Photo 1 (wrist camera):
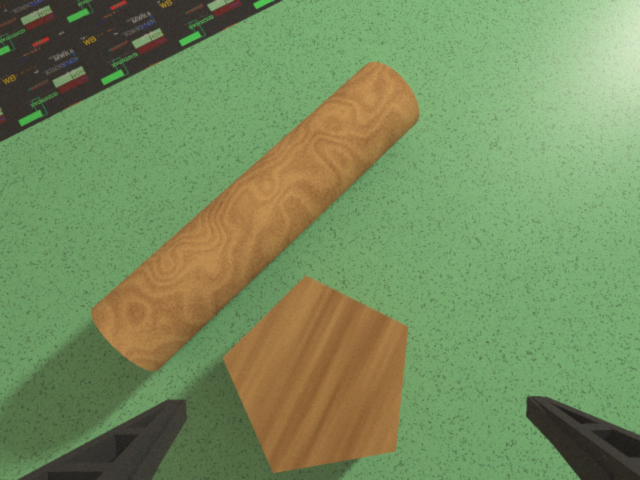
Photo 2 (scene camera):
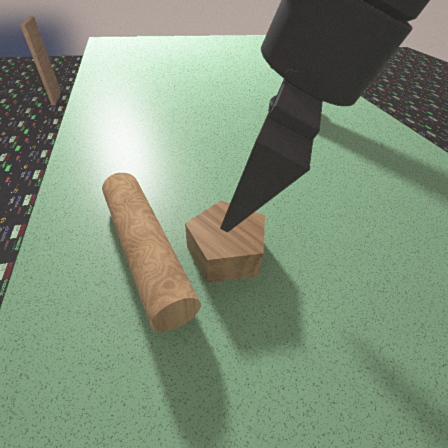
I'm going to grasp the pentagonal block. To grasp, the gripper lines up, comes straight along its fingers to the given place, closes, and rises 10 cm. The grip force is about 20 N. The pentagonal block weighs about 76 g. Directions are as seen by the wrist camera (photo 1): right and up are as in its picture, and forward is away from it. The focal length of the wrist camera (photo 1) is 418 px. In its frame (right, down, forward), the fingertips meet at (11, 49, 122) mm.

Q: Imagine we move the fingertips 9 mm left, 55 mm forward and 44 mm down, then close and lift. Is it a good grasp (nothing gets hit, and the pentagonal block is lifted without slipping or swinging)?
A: No.

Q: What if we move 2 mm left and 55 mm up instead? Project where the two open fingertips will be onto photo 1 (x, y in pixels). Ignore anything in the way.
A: (179, 221) and (518, 217)

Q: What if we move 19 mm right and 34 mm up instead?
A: (251, 293) and (590, 290)

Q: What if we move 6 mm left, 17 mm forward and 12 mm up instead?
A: (184, 353) and (482, 350)

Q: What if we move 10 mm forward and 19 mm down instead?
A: (197, 456) and (510, 453)

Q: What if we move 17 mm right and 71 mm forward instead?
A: (273, 346) and (487, 344)

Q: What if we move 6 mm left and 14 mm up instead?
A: (167, 362) and (506, 359)

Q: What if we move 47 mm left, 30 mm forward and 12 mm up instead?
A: (83, 342) and (354, 340)
